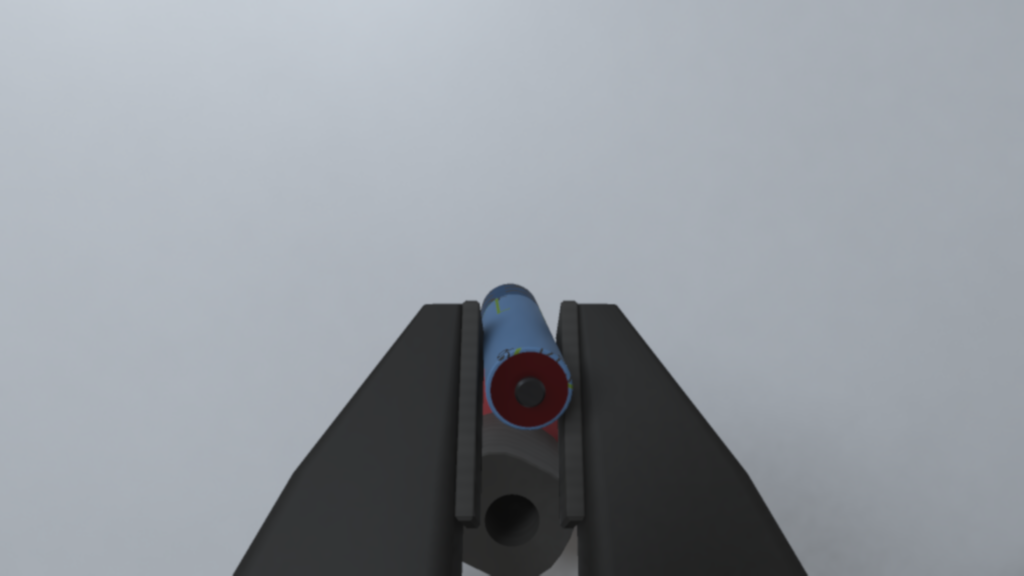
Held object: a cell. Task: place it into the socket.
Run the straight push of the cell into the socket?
No. Swing the cell's back end 3 degrees left and 4 degrees toward the camera, pivoting on its tip. Shift the cell 43.2 mm away from the camera. Then guide it straight in.
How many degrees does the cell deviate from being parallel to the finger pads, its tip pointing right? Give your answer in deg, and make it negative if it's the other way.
-4
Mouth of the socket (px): [512, 520]
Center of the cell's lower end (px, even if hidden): [509, 311]
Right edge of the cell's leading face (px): [536, 310]
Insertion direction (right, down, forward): [-0.02, -0.11, 0.99]
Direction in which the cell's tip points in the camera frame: [-0.07, -0.17, 0.98]
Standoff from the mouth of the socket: 5.9 mm
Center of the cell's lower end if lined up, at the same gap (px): [512, 534]
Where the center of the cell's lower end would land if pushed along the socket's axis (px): [509, 306]
